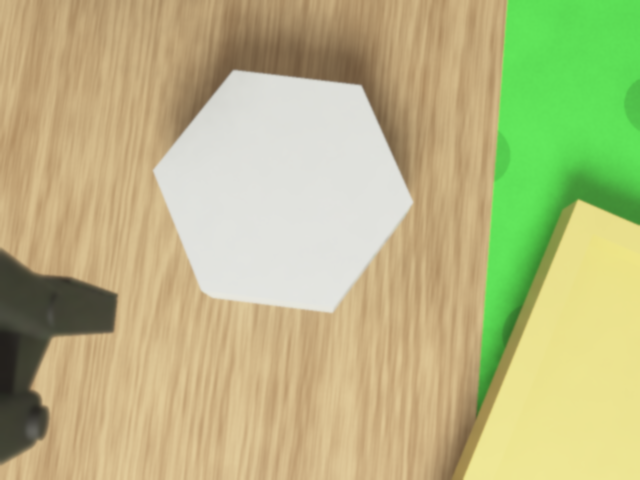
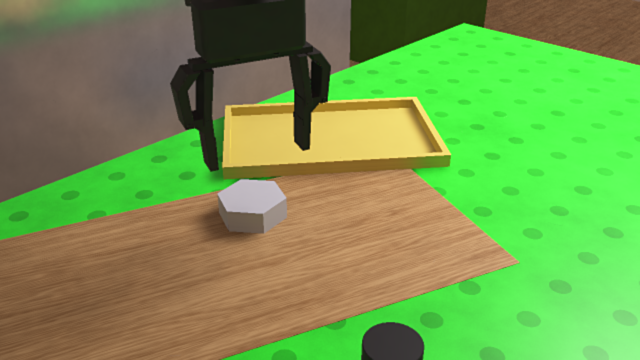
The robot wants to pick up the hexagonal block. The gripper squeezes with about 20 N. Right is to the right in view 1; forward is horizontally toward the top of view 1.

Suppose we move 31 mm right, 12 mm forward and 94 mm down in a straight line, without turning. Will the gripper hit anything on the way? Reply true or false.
true
